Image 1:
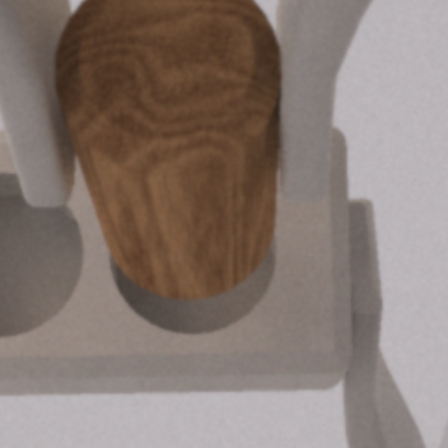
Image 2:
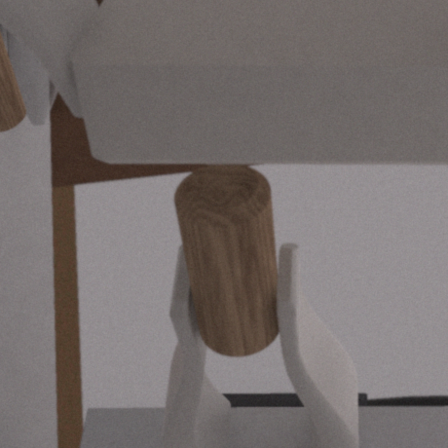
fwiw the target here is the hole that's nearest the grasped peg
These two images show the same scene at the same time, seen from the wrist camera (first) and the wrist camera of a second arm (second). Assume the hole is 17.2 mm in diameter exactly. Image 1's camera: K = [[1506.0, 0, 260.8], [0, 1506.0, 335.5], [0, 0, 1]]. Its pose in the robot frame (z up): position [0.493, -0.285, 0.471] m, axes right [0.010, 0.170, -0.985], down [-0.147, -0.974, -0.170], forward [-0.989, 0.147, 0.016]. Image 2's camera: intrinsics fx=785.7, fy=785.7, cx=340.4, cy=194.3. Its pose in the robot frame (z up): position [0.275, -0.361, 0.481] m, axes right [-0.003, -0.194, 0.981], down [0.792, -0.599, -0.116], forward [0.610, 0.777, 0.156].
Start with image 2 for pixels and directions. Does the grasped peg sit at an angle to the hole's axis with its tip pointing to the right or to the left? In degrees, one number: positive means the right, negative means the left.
-1.4
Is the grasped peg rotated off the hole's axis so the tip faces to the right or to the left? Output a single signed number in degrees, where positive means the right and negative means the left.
-1.4
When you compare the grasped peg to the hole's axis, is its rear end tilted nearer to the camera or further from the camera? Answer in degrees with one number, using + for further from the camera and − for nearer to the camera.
4.5
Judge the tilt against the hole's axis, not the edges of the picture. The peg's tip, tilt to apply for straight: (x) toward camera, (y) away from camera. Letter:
y
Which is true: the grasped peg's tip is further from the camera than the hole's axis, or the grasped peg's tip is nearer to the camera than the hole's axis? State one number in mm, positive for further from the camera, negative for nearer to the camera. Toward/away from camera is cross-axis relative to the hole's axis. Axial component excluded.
0.3
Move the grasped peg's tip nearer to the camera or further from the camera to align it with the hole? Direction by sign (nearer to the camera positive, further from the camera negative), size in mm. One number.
0.3
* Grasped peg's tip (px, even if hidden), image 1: [189, 222]
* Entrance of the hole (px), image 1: [192, 251]
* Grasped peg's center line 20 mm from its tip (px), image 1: [179, 148]
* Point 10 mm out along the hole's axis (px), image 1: [189, 230]
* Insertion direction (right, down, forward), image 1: [-0.02, 0.15, 0.99]
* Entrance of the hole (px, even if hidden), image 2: [215, 124]
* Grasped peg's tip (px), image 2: [221, 185]
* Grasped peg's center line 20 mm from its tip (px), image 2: [232, 267]
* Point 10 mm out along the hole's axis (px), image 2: [220, 176]
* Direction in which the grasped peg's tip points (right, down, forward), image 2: [0.00, -0.74, -0.67]
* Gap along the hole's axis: 12.0 mm
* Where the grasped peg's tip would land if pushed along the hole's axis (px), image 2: [215, 123]
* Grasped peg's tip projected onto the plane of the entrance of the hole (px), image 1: [193, 248]
